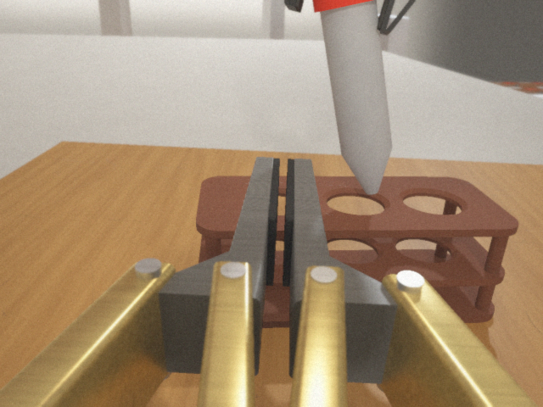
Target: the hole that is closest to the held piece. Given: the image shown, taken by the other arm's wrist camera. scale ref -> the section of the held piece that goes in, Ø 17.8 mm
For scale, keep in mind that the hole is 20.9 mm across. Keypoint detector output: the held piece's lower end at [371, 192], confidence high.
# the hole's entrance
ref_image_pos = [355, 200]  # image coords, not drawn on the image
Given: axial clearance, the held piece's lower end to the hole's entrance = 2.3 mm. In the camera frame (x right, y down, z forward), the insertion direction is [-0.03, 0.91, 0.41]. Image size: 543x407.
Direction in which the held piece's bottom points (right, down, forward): [0.20, 0.91, 0.36]
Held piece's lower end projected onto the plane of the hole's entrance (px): [371, 198]
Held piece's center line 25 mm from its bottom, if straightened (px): [380, 125]
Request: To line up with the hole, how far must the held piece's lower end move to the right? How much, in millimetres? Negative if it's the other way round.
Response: -5.3
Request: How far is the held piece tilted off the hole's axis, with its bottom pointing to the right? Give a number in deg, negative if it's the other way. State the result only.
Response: 14
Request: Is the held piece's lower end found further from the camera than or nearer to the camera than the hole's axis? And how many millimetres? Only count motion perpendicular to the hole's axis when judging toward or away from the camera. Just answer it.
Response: 4.0 mm further
